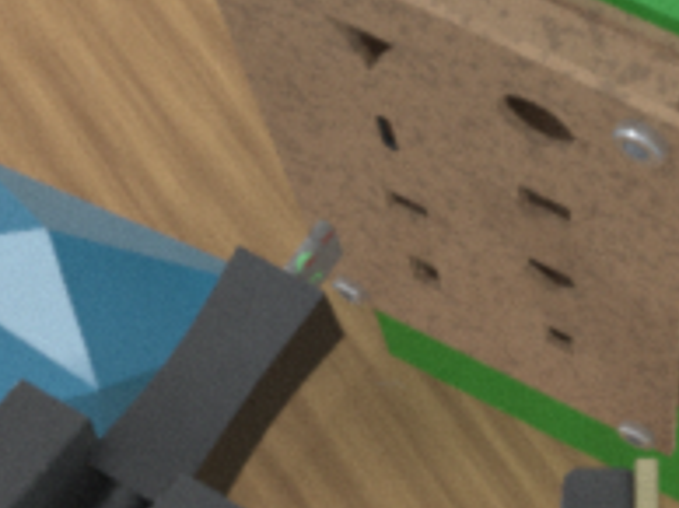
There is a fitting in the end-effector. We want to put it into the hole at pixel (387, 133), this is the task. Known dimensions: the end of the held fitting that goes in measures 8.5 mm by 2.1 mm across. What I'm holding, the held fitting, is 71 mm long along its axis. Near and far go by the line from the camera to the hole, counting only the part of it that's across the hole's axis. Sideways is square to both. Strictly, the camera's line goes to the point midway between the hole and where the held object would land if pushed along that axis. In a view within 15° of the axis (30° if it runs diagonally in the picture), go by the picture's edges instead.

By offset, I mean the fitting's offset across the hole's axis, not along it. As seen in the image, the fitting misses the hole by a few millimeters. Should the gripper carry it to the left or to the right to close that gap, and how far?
To the left, 1.3 mm

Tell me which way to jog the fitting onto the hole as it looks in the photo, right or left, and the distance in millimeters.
Left, 1.3 millimeters

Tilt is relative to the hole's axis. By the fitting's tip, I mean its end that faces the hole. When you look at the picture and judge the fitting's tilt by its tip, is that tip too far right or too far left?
The tip is too far right.

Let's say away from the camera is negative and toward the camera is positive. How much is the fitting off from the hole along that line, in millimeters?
+7.8 mm

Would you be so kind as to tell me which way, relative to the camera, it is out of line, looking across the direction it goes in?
Toward the camera

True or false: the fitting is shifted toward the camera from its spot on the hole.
True
